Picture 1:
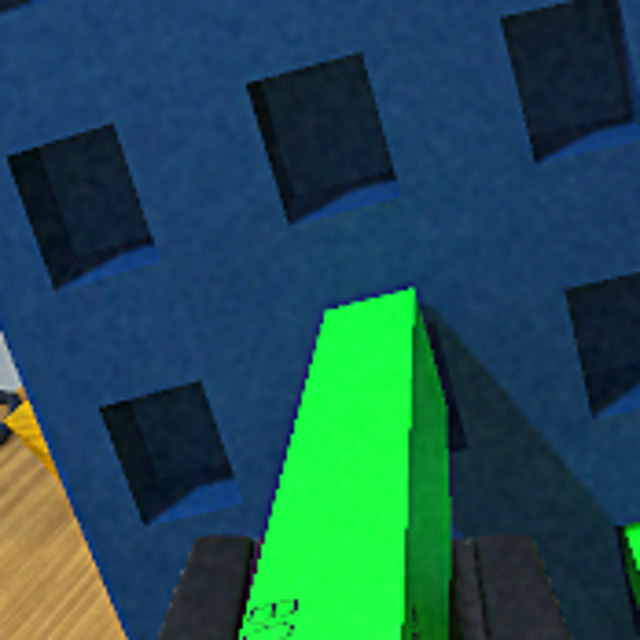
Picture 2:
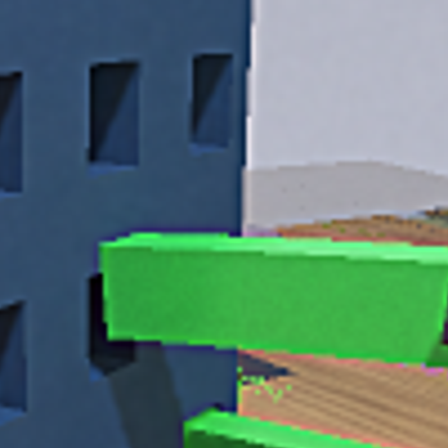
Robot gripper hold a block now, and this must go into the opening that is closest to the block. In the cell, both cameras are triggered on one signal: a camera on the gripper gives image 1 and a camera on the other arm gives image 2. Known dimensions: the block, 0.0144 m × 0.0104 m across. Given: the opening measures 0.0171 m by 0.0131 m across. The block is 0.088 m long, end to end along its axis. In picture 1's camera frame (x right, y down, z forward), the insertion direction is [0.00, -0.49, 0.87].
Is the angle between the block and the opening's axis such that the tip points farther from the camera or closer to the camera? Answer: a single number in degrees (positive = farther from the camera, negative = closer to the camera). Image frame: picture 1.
+5

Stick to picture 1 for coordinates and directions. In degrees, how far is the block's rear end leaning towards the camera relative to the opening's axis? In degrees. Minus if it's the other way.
+5
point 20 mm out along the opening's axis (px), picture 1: (403, 475)
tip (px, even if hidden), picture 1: (386, 356)
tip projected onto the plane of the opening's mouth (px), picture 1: (386, 351)

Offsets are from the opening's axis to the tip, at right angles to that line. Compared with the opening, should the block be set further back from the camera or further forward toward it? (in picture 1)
Further back

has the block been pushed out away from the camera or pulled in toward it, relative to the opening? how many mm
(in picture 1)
pulled in toward the camera, 6.1 mm
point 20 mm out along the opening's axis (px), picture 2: (221, 341)
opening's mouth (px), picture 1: (398, 399)
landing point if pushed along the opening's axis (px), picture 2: (113, 283)
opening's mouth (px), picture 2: (112, 321)
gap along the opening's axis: 1.4 mm
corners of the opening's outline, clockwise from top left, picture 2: (87, 277), (136, 261), (135, 362), (88, 383)
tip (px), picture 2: (120, 284)
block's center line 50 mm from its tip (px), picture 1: (370, 533)
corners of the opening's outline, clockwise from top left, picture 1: (325, 347), (435, 320), (468, 448), (364, 474)
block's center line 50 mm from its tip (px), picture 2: (417, 304)

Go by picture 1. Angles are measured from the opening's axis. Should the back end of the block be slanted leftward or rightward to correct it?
It should be slanted rightward.
